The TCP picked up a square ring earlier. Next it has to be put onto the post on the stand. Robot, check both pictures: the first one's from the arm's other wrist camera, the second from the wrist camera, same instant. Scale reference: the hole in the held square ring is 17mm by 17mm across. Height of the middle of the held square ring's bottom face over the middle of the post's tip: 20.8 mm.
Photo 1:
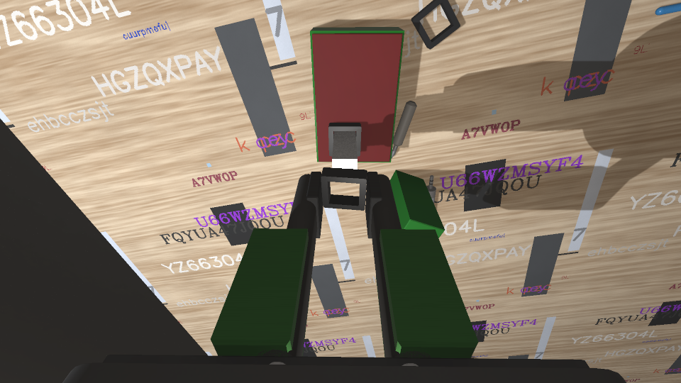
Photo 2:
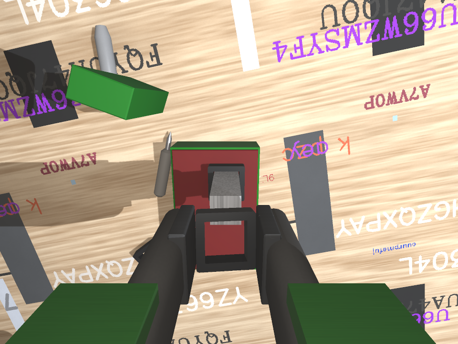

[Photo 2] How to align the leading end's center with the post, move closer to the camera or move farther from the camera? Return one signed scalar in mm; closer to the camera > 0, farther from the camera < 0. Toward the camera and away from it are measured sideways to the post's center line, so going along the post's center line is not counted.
2.4
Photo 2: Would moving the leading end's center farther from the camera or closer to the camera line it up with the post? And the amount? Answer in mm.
closer, 2.4 mm
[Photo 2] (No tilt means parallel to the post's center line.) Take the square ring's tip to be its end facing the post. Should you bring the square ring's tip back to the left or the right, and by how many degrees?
The right, 6°
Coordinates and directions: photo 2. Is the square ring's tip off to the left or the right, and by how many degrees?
The left, 6°
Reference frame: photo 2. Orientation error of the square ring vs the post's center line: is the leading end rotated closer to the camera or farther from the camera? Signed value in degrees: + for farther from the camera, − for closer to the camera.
10
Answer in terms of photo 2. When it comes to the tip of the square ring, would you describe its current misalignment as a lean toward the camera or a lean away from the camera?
Away
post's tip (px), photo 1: (344, 170)
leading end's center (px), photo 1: (345, 184)
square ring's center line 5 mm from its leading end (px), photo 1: (344, 190)
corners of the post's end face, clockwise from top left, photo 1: (331, 158), (357, 158), (356, 180), (332, 180)
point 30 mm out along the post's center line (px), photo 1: (344, 197)
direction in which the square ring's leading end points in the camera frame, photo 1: [0.12, -0.69, 0.71]
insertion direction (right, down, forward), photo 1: [0.01, -0.56, 0.83]
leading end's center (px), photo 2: (224, 235)
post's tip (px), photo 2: (225, 210)
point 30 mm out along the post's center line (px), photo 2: (224, 241)
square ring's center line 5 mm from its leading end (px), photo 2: (225, 239)
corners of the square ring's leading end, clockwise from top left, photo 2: (195, 208), (252, 207), (252, 261), (196, 264)
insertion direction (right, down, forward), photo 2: [0.00, -0.27, 0.96]
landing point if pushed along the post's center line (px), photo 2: (225, 214)
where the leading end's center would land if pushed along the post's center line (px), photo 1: (345, 166)
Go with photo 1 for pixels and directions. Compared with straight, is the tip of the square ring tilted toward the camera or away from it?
The tip is tilted 10° toward the camera.
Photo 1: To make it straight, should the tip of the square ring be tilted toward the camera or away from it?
The tip should be tilted 10° away from the camera.
